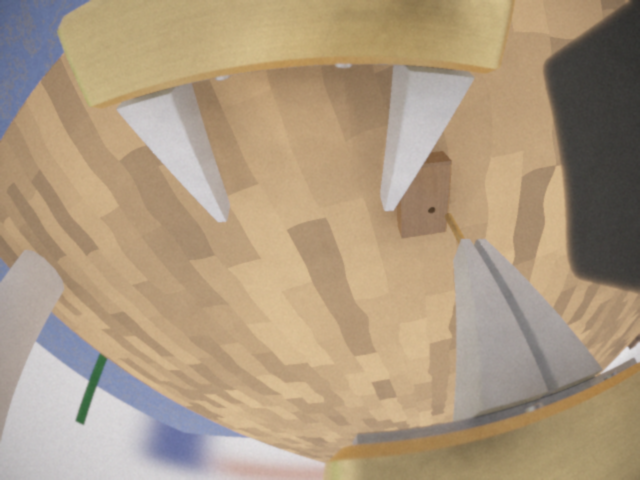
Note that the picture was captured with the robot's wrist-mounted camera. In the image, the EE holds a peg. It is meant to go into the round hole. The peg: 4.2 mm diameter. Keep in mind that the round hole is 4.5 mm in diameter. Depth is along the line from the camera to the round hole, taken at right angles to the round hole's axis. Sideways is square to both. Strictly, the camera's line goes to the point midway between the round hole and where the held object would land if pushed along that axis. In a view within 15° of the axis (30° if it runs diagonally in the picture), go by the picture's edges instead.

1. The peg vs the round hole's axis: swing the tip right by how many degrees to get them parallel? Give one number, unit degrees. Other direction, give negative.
0
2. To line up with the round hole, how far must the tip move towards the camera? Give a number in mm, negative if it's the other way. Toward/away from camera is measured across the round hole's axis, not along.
-1.0
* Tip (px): [448, 216]
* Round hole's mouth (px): [431, 210]
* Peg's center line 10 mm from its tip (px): [454, 227]
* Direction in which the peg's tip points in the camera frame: [0.00, -0.65, 0.76]
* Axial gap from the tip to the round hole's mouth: 11.9 mm
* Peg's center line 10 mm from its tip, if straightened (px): [454, 227]
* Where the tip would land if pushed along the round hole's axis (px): [440, 203]
